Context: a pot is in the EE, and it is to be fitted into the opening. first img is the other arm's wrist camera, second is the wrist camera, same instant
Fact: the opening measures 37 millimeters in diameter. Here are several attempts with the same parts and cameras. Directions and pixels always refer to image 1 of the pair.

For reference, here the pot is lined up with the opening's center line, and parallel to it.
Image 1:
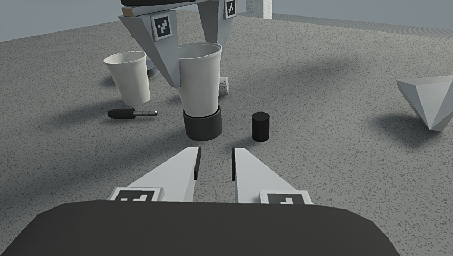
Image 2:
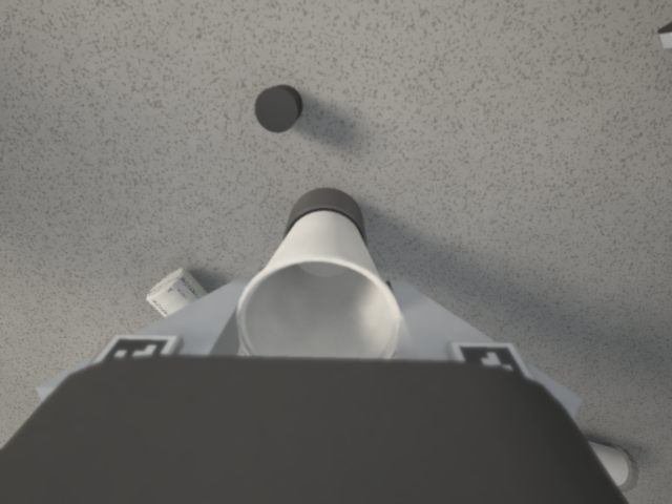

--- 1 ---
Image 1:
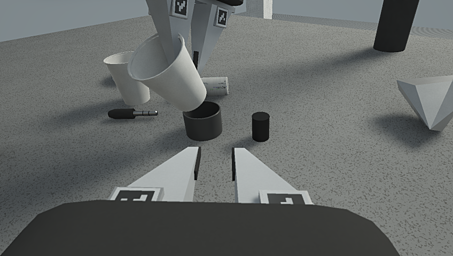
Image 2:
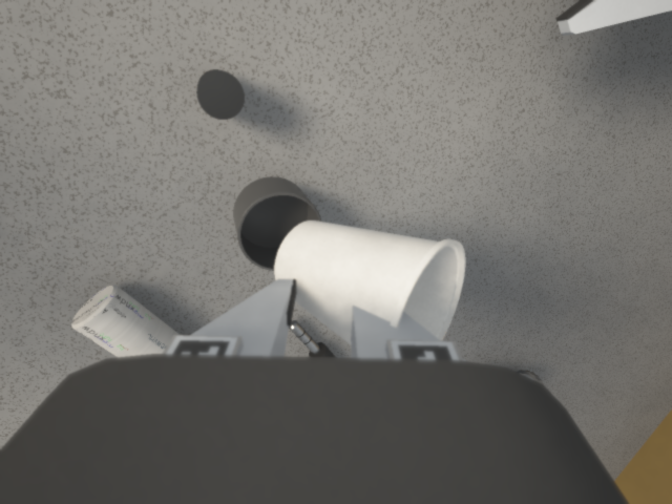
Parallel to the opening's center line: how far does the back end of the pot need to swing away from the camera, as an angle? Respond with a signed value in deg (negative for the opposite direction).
23
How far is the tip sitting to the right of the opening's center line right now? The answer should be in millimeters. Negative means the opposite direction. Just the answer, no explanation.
-9
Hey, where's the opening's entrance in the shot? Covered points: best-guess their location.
(201, 109)
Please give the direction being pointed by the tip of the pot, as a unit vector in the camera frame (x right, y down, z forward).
[0.37, 0.47, 0.80]
